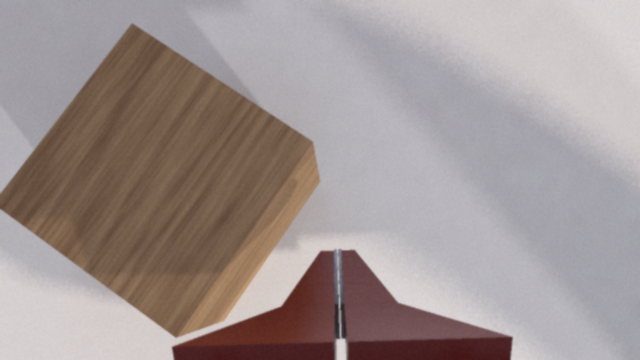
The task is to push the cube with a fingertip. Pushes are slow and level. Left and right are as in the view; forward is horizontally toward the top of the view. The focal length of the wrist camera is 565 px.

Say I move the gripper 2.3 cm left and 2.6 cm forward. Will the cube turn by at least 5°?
Yes.

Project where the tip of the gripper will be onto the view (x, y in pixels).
(243, 153)
